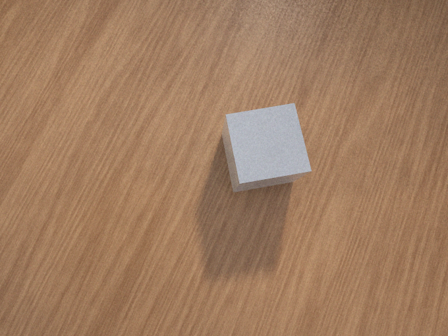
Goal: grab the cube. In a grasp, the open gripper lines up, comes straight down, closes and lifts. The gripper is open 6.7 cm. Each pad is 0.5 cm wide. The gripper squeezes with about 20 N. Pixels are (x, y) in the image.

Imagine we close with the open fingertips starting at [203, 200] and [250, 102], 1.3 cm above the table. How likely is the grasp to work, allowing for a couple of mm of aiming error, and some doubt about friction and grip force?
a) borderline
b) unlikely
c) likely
b
